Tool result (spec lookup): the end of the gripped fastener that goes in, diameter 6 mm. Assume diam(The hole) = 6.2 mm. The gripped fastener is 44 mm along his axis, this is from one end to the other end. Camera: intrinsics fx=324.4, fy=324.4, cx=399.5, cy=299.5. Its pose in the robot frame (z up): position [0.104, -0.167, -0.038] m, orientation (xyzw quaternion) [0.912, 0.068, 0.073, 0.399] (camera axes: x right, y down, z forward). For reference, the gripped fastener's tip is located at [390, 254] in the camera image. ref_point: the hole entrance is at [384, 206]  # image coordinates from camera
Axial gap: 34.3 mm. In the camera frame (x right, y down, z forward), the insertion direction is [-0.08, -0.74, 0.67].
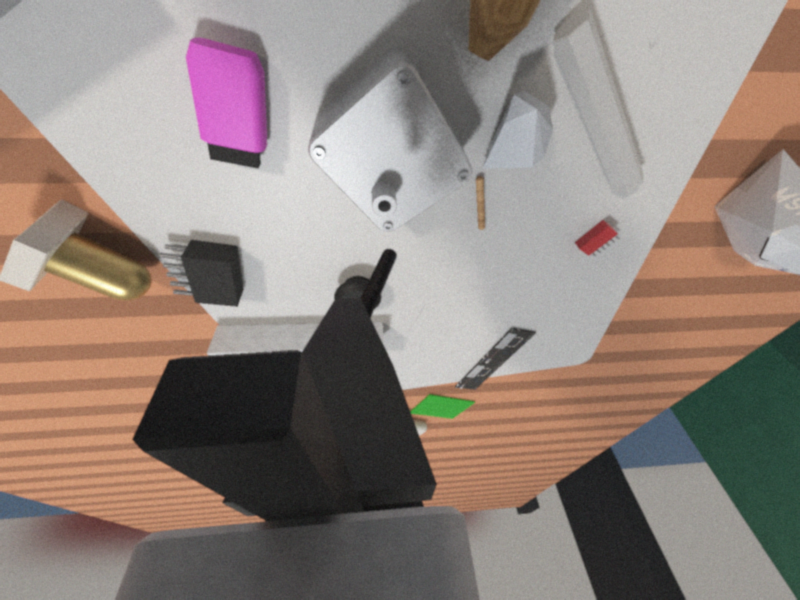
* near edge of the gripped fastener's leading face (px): [389, 248]
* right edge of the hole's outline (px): [391, 205]
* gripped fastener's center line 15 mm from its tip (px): [379, 278]
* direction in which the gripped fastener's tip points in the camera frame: [0.24, -0.67, 0.70]
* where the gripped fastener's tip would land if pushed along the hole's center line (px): [385, 206]
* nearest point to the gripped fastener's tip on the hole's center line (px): [388, 254]
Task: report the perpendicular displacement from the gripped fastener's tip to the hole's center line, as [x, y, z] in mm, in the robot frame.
[-0.6, -0.1, 0.0]
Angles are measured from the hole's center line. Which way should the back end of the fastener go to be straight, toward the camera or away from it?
Away from the camera, by 5.2°.
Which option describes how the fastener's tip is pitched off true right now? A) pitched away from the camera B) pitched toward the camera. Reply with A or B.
A
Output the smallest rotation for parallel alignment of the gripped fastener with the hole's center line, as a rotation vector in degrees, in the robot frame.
[1, 19, 0]
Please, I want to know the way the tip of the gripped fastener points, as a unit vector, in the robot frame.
[0.32, -0.01, -0.95]
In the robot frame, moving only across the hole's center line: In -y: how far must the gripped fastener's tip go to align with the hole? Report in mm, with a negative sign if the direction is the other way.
0.1
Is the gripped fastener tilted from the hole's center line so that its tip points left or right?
right
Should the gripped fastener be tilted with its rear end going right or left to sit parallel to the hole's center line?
right
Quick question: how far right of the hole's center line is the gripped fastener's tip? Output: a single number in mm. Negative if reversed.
0.6
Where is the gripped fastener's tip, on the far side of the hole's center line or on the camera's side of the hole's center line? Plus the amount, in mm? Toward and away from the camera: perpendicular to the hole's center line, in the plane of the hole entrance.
0.0 mm
